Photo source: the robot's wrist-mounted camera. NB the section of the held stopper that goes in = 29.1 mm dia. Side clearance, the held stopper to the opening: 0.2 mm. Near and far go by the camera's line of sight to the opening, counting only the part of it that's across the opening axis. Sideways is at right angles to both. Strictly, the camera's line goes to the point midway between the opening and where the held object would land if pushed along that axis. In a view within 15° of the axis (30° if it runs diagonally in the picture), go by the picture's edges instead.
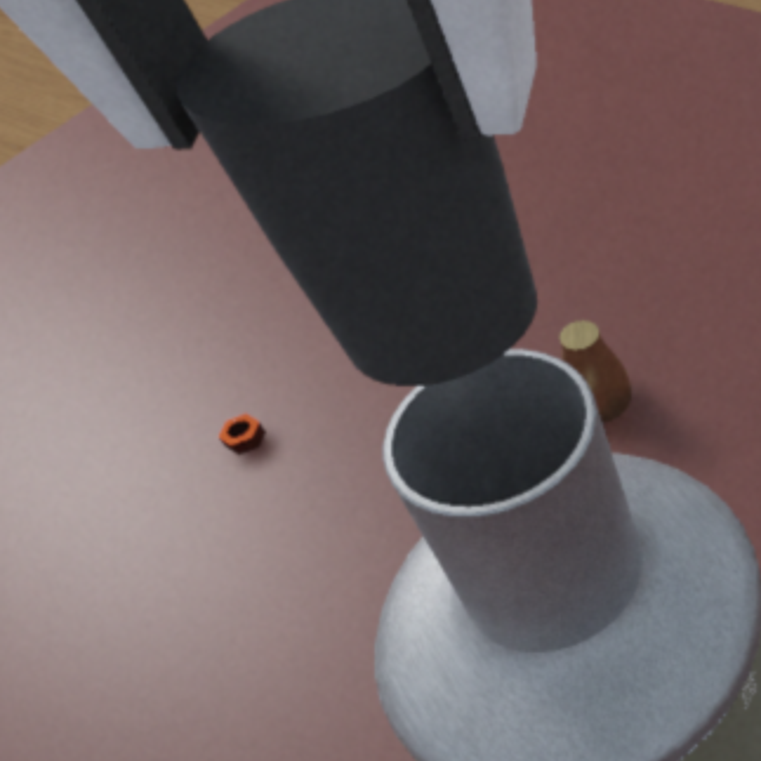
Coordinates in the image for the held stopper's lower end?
(443, 318)
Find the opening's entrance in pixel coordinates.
(489, 426)
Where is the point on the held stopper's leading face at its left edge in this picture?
(349, 355)
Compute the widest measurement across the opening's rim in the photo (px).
202
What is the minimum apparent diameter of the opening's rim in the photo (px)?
143
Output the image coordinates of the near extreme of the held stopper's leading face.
(468, 374)
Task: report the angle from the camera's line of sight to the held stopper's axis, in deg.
53.0
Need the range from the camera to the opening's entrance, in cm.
18.6 cm
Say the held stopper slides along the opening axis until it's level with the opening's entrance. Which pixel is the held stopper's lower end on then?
(491, 426)
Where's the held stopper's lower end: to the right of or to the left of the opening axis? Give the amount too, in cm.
0.02 cm right
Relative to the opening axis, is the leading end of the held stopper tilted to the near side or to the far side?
near side
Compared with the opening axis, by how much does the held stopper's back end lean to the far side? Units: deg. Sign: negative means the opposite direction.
5.3
